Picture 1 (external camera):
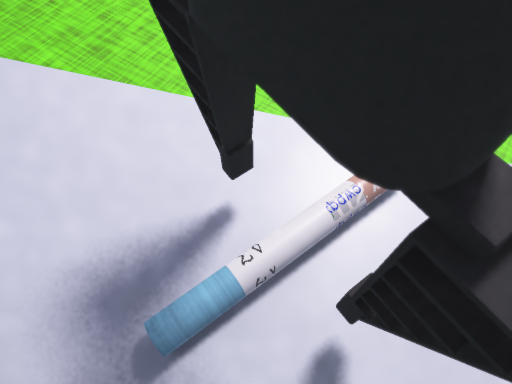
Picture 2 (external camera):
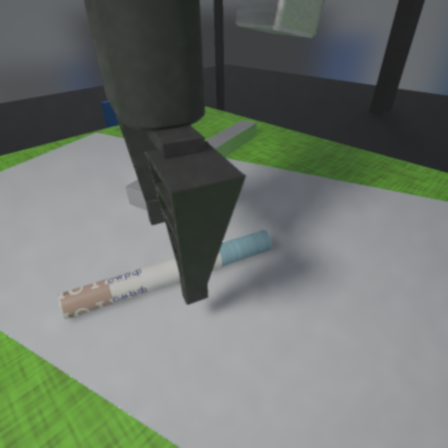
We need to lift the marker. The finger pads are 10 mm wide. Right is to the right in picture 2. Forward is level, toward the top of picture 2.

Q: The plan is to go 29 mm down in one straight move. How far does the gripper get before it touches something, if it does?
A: About 23 mm
